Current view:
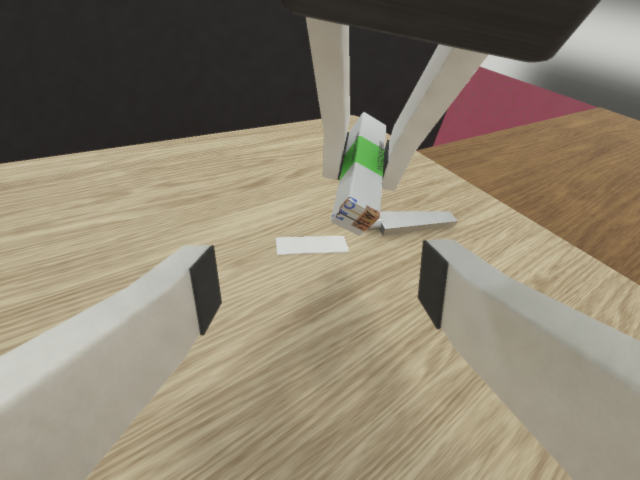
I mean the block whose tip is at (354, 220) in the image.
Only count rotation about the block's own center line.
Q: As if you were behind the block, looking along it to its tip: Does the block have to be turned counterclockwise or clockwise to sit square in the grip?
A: clockwise
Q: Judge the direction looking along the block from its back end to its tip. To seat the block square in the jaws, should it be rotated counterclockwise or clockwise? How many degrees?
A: 22° clockwise
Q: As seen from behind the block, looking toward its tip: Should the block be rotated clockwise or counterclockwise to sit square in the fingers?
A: clockwise
